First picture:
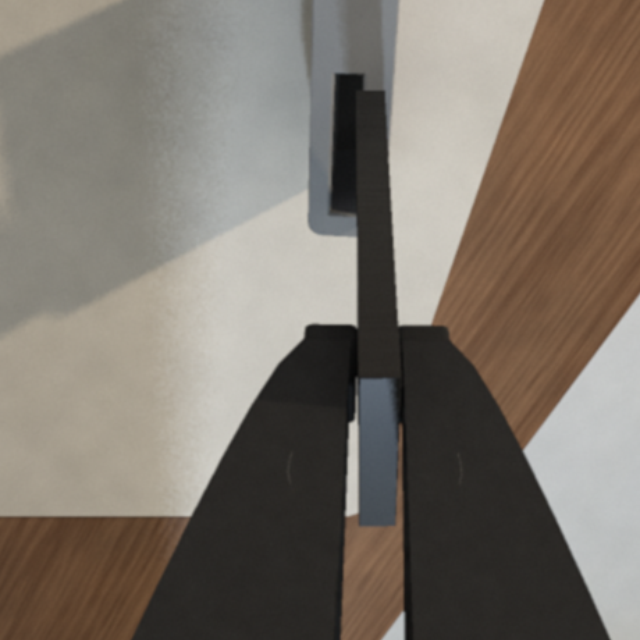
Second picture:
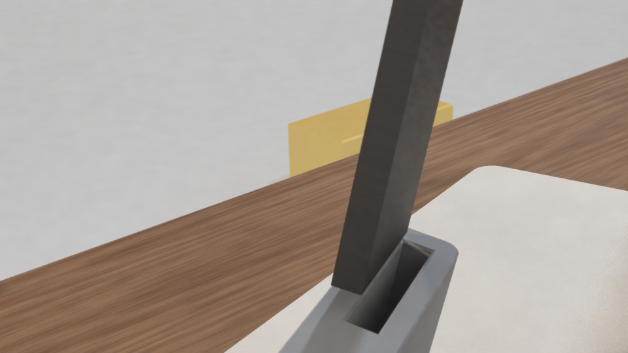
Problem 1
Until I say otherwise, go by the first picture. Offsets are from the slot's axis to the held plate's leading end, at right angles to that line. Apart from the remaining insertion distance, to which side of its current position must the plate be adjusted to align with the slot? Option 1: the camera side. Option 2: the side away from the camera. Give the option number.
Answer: 1
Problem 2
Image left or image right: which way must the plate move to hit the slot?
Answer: Image left
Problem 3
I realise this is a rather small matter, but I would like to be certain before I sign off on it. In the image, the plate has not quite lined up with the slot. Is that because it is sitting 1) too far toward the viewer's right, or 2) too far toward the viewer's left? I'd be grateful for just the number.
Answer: 1
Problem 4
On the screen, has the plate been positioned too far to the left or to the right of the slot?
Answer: It has been positioned too far to the right.
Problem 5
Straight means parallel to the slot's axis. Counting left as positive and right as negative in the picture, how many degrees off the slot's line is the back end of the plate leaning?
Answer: -2°
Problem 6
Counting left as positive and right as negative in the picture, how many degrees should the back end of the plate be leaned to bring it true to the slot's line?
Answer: 2°
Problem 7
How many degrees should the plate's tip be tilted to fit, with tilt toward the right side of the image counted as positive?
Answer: 2°
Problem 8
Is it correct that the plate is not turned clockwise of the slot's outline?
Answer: Yes
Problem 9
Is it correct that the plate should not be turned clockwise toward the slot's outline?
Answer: No
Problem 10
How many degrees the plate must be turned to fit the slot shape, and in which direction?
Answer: 2° clockwise
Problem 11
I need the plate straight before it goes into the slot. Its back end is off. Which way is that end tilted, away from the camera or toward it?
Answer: Away from the camera.
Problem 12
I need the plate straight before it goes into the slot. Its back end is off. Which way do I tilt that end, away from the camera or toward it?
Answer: Toward the camera.
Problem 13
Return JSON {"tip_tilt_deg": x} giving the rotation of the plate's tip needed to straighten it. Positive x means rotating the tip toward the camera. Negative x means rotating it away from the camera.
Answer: {"tip_tilt_deg": -6}
